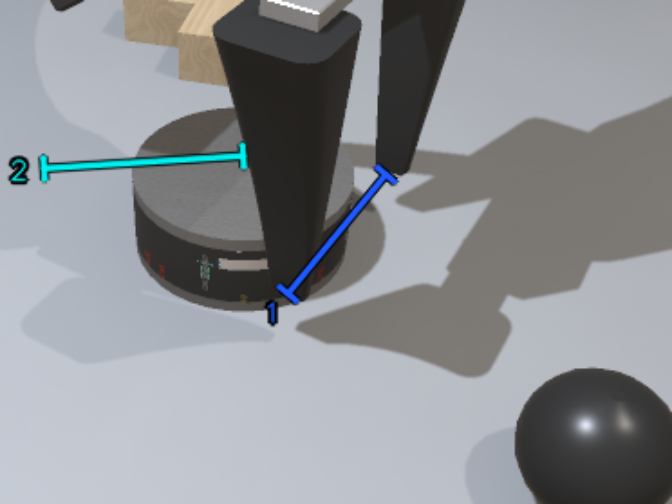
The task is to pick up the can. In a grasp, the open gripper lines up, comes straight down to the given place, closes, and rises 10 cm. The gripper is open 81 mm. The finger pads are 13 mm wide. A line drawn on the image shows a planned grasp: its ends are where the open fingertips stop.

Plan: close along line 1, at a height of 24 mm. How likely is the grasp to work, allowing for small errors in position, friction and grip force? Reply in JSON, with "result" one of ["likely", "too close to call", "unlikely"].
{"result": "unlikely"}
